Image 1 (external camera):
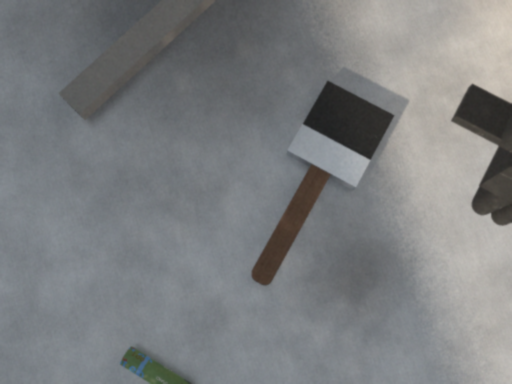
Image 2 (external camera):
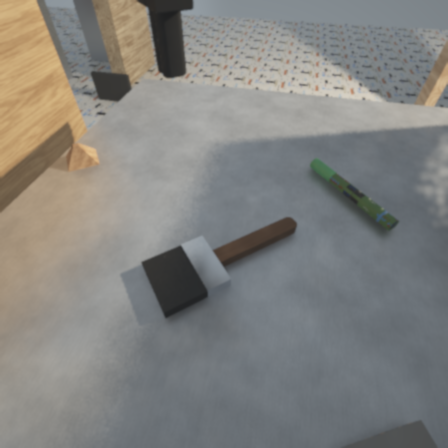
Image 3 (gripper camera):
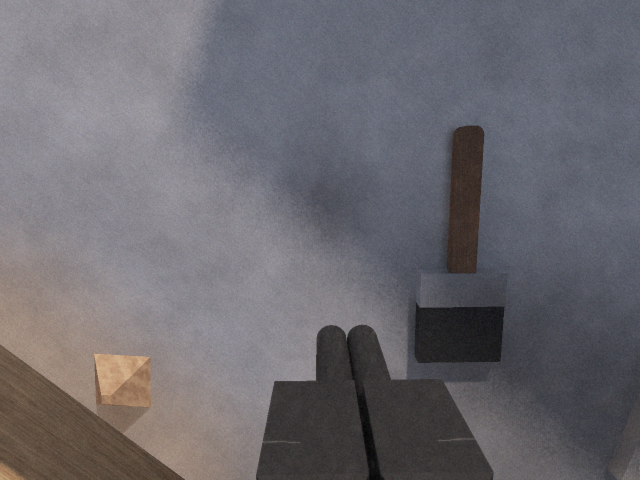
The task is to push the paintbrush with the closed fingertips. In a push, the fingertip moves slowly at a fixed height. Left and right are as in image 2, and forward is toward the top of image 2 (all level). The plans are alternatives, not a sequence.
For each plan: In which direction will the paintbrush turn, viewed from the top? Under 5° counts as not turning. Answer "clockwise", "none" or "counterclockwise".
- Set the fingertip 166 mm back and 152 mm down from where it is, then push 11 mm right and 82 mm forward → clockwise
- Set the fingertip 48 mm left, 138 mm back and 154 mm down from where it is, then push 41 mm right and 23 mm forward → none
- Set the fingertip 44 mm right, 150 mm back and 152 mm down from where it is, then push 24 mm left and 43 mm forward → clockwise
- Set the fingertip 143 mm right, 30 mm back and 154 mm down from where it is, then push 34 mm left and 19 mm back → none
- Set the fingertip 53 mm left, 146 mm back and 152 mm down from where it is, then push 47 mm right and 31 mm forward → none
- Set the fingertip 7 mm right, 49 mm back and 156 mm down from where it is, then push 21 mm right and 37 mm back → none
